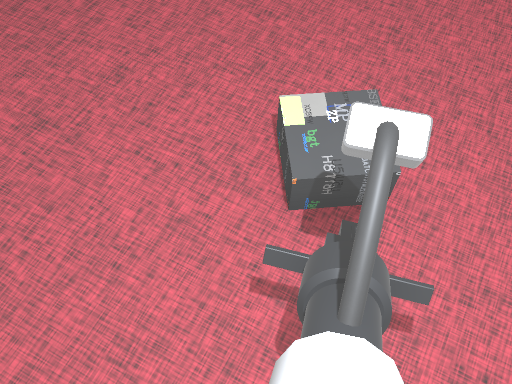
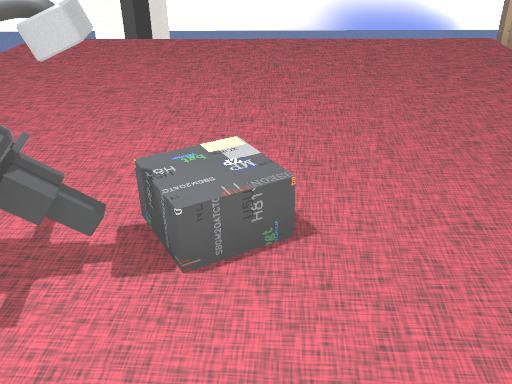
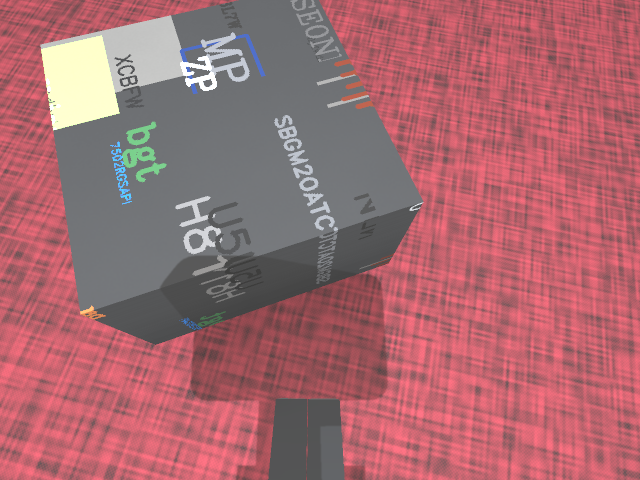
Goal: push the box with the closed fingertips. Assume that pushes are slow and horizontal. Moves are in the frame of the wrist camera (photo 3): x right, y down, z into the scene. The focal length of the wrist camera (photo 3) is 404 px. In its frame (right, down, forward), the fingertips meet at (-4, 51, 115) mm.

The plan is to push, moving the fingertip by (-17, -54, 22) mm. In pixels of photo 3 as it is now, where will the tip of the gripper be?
(258, 230)

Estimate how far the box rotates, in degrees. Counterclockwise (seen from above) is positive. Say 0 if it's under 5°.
0

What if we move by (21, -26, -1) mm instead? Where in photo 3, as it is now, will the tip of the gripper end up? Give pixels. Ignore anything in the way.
(381, 330)

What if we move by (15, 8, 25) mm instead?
(352, 410)
